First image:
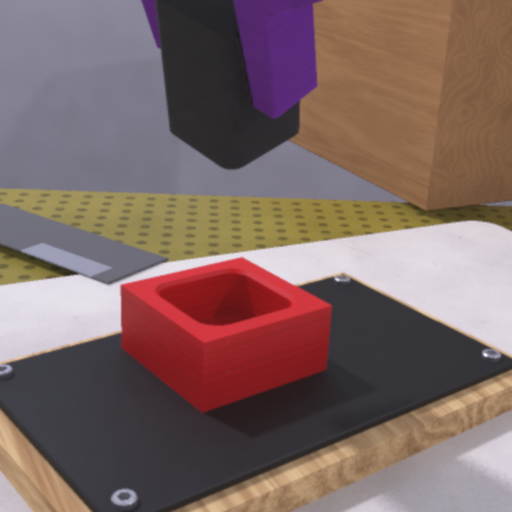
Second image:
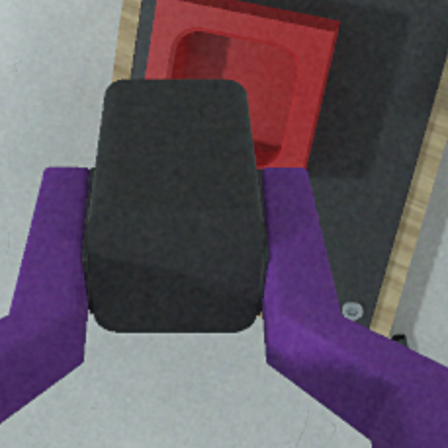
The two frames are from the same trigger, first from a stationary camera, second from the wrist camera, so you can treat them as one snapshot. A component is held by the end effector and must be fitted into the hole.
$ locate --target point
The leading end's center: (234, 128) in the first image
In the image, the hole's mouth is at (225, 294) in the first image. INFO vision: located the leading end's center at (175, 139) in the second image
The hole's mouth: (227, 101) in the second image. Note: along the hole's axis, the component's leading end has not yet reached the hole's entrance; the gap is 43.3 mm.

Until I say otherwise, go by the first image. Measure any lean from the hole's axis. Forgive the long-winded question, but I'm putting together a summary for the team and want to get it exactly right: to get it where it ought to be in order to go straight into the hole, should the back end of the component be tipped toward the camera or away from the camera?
Away

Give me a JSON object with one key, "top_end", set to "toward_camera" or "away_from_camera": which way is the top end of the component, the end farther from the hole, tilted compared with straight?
{"top_end": "toward_camera"}

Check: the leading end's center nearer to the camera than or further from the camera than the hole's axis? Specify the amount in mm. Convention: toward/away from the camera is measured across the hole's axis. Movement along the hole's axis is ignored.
2.3 mm further

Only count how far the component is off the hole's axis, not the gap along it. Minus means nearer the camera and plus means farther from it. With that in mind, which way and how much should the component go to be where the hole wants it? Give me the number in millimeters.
-2.3 mm

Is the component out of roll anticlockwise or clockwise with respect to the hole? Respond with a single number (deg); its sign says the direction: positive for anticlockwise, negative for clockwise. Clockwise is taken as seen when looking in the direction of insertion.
7

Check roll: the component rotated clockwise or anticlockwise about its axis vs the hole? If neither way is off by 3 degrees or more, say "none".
Anticlockwise

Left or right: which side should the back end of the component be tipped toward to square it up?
Right

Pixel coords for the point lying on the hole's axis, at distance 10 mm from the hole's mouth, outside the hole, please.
(226, 259)

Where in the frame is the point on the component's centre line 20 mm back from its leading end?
(231, 56)

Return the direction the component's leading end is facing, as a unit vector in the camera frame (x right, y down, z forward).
[-0.01, 0.68, 0.73]

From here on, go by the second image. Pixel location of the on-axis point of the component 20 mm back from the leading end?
(175, 210)

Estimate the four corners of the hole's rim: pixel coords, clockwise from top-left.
(178, 27), (302, 53), (275, 173), (158, 145)

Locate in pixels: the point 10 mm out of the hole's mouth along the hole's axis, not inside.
(218, 110)

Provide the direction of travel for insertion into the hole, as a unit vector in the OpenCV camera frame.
[0.25, -0.32, 0.91]

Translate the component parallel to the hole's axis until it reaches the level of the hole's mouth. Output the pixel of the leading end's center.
(223, 90)

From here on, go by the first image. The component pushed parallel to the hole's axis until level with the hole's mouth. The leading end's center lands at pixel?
(228, 291)

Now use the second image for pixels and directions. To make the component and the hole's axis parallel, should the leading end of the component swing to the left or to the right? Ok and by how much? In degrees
13 degrees right

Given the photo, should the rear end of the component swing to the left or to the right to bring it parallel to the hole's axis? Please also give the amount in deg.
13 degrees left
